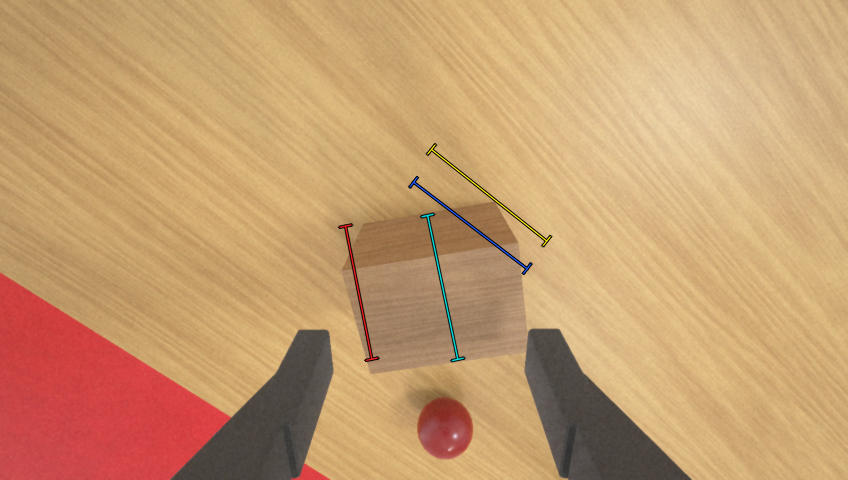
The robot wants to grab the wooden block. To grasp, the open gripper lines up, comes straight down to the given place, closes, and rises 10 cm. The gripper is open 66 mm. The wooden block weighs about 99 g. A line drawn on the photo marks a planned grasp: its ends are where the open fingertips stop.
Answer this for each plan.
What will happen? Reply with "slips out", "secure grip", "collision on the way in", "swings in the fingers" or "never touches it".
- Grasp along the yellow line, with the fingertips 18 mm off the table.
slips out
